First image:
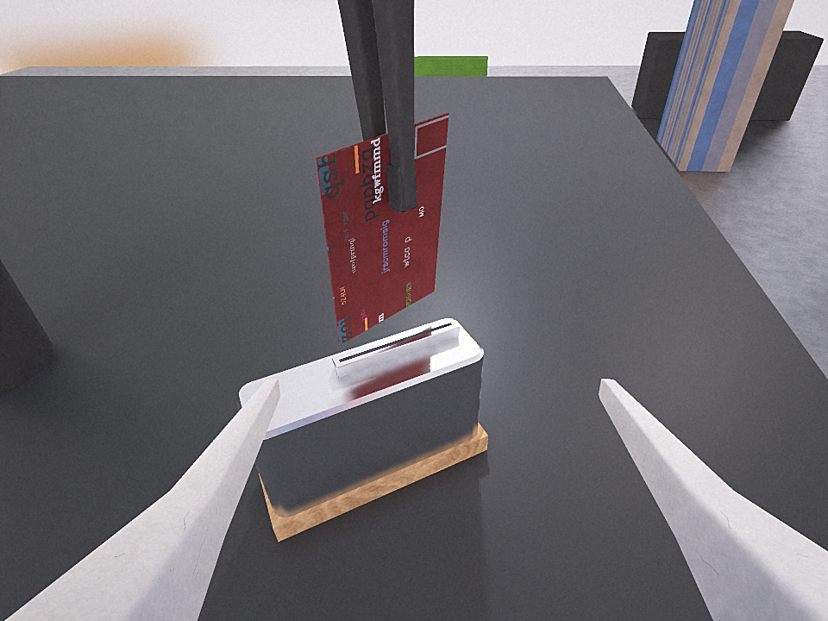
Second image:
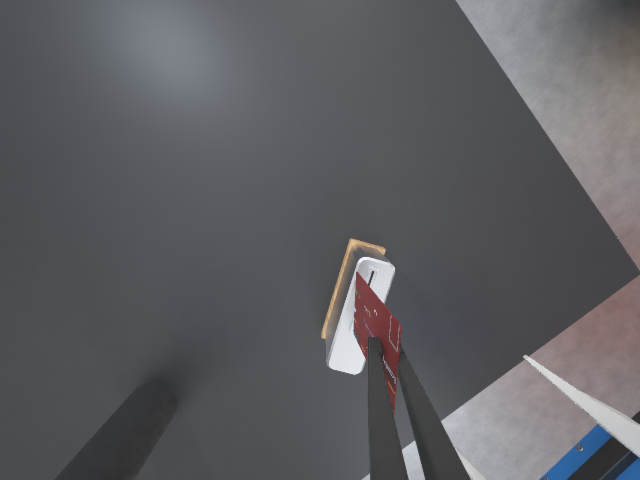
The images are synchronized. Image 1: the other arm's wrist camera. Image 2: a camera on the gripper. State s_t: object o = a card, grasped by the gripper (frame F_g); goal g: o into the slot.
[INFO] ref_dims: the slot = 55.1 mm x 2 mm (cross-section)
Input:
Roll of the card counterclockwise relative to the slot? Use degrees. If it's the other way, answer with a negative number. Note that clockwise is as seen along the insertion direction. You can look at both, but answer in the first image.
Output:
15
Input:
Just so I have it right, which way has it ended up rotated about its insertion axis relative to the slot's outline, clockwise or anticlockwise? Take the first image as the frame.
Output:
Anticlockwise
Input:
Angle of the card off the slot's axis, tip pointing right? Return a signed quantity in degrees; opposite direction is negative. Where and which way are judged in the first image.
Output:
-3
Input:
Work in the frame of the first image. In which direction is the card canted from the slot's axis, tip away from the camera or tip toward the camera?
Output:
Away
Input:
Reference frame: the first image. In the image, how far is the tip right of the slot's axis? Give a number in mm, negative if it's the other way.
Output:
-3.0
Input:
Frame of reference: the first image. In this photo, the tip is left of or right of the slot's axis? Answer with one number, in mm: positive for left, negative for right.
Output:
3.0
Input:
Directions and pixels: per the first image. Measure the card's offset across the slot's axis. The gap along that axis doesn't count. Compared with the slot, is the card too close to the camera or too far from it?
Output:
Too far
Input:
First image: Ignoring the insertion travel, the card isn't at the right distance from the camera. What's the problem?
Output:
It's too far from the camera.
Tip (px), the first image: [389, 316]
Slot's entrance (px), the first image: [397, 341]
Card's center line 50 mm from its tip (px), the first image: [388, 224]
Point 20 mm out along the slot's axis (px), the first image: [395, 306]
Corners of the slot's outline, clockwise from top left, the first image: [339, 359], [449, 322], [452, 325], [340, 362]
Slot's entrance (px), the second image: [363, 301]
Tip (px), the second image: [355, 302]
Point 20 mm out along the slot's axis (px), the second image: [367, 311]
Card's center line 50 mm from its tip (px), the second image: [375, 336]
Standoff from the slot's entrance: 8.4 mm
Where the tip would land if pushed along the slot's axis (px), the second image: [353, 299]
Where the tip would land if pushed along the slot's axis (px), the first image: [390, 330]
